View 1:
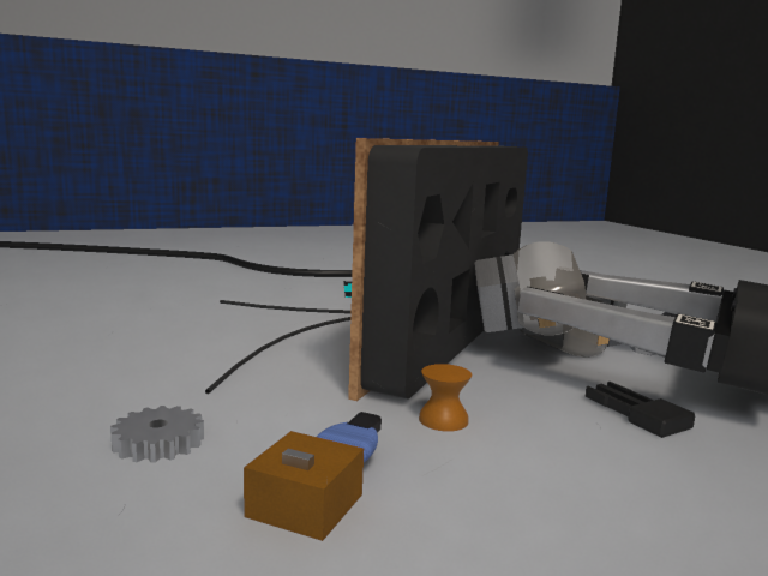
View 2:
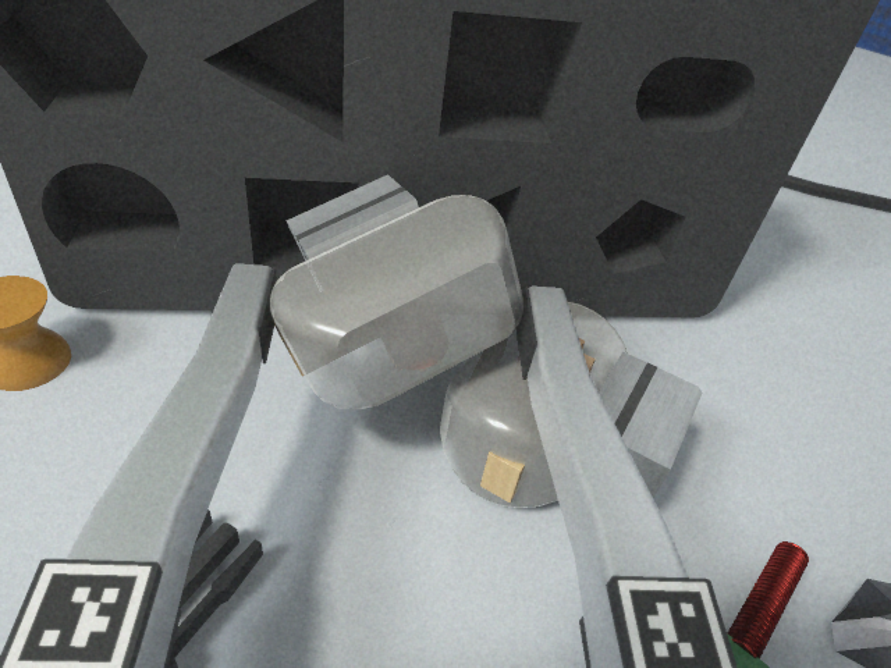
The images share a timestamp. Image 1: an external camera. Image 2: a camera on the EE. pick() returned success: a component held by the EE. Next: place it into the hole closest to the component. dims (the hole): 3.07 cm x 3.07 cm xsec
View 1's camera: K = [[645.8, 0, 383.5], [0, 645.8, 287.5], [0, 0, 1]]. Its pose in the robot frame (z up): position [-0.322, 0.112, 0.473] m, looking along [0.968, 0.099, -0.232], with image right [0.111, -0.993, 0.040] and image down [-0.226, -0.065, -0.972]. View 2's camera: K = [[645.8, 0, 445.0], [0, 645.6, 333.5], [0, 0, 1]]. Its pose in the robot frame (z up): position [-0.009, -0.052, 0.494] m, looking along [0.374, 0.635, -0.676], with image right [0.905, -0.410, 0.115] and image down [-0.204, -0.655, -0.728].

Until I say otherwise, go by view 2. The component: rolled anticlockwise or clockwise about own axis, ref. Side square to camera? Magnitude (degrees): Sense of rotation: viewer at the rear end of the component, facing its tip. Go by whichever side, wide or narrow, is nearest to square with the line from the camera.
Clockwise, 15°

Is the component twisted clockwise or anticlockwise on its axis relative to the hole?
Anticlockwise

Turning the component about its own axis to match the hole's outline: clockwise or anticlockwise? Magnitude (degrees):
Clockwise, 20°

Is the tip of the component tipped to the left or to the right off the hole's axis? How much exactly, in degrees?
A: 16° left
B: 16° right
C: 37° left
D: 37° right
A

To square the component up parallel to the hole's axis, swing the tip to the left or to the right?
Right

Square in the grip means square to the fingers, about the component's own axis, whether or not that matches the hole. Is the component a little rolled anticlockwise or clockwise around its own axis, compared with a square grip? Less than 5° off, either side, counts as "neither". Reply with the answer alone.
Anticlockwise

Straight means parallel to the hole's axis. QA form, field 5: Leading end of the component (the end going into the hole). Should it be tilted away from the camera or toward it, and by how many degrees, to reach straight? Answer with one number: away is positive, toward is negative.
-14°

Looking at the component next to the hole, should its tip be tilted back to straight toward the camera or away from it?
Its tip should be tilted back toward the camera.
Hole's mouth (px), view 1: [459, 300]
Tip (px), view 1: [479, 296]
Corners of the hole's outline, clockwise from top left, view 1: [452, 278], [469, 268], [465, 320], [448, 333]
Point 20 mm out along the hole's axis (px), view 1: [494, 305]
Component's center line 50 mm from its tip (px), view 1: [568, 283]
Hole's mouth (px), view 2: [303, 226]
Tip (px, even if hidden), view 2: [355, 242]
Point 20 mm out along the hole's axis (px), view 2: [300, 268]
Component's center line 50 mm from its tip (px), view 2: [421, 323]
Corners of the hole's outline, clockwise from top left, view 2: [244, 177], [358, 182], [355, 270], [254, 267]
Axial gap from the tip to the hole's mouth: 0.0072 m
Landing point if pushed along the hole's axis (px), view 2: [355, 228]
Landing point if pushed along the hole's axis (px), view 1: [467, 294]

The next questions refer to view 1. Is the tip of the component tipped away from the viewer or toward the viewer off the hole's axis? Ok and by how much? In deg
Toward, 14°

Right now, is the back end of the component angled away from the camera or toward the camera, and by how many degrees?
Away from the camera, 14 degrees
